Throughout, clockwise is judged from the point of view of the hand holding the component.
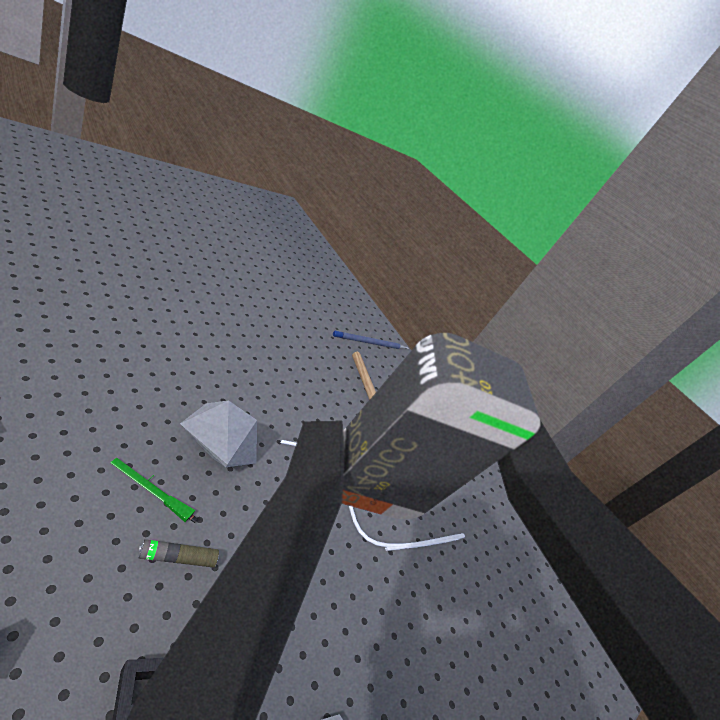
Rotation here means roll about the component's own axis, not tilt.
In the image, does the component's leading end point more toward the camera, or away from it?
away
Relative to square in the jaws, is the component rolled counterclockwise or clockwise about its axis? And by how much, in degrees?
clockwise, 30°
